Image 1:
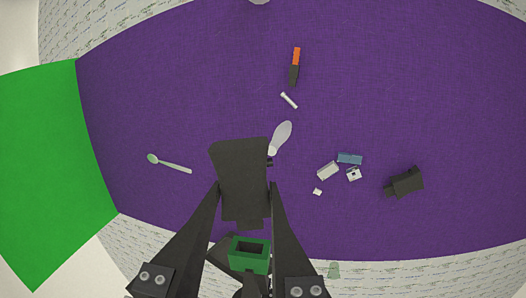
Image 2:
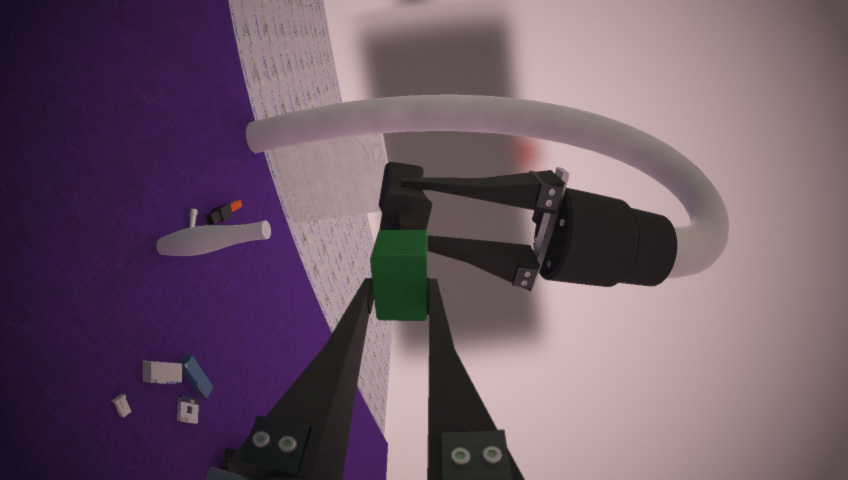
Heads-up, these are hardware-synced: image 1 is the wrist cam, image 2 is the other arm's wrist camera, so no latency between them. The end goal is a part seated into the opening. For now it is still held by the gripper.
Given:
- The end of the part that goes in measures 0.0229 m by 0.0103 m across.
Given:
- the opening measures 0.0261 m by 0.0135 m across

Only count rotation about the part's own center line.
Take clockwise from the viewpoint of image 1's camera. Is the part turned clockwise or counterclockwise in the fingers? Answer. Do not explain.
Counterclockwise

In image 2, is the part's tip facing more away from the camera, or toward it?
Toward
